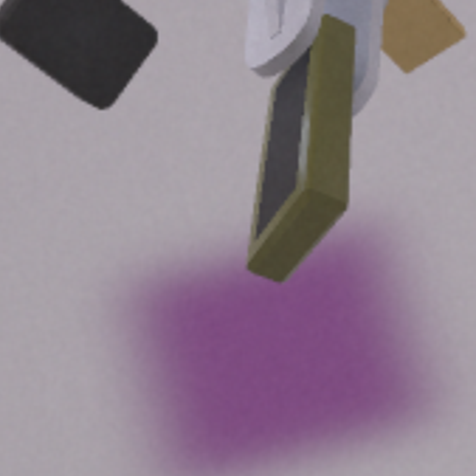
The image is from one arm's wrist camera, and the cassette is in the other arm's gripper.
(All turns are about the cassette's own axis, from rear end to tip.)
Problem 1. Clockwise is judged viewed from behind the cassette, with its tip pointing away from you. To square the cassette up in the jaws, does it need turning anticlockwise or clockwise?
anticlockwise
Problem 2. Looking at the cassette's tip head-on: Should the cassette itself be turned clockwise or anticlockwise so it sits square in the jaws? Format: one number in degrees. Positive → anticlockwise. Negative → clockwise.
-20
